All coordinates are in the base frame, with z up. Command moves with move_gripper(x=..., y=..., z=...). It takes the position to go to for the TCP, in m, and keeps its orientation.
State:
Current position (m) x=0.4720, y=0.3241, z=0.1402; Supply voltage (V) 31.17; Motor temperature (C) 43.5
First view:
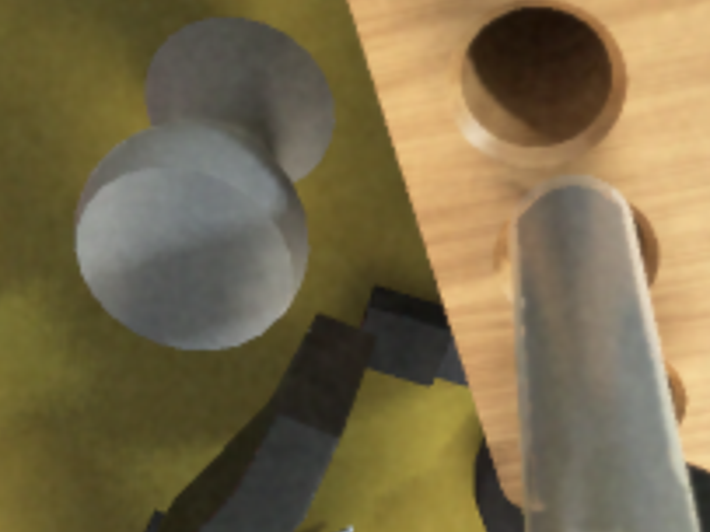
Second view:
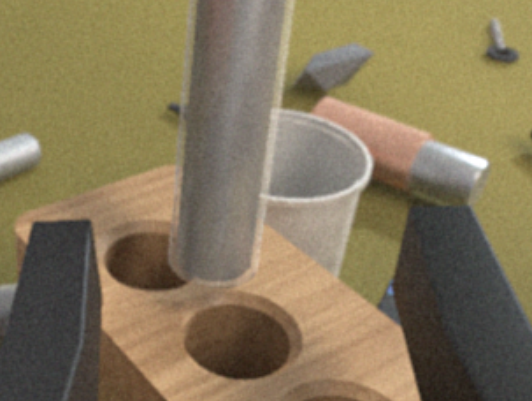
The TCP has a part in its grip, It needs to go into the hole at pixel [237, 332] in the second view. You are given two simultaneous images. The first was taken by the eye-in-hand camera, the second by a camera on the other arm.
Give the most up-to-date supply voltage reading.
31.17 V
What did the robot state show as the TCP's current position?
x=0.4720, y=0.3241, z=0.1402
